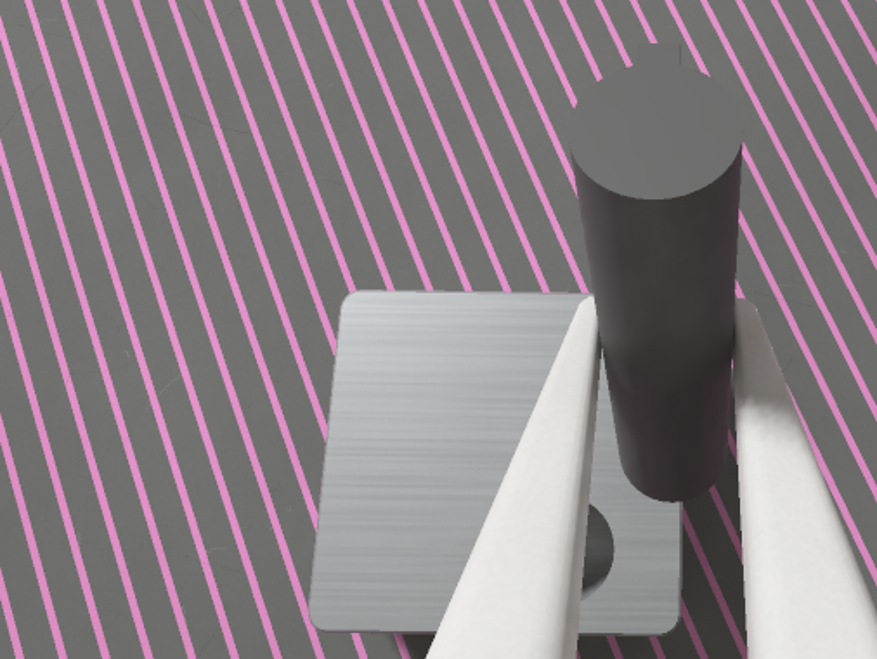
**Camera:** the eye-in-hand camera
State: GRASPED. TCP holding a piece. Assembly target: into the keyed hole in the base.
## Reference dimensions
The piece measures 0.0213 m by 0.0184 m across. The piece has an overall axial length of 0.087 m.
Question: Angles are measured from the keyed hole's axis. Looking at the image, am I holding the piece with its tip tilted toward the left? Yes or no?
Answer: No
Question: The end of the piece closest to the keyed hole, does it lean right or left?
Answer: It leans right.
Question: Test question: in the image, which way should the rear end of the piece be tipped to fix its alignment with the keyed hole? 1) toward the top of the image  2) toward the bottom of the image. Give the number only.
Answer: 2
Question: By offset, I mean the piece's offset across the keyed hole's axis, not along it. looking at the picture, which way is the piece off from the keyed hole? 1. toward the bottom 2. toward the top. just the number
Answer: 2
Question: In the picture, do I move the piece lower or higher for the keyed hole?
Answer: Move it lower in the picture.
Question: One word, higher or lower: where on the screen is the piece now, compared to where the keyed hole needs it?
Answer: higher
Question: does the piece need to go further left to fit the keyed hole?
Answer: yes
